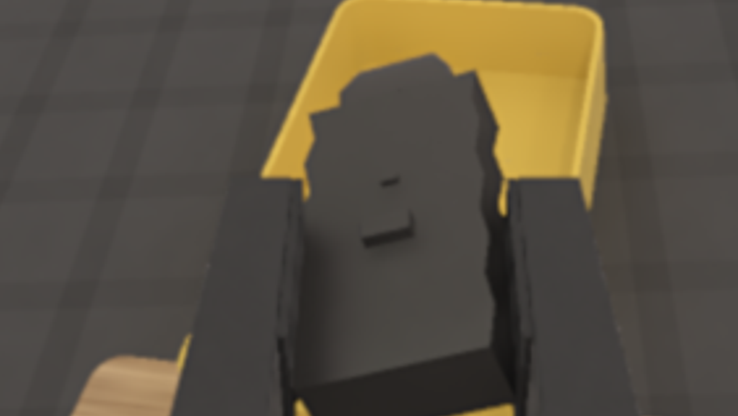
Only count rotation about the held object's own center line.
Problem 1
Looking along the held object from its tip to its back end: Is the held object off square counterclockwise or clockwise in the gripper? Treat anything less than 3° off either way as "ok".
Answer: Clockwise
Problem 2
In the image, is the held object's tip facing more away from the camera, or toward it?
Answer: Away
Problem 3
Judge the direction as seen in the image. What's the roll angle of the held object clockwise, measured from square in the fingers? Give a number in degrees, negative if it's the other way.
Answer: -19
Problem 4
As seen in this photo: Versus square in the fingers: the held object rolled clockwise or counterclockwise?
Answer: Counterclockwise
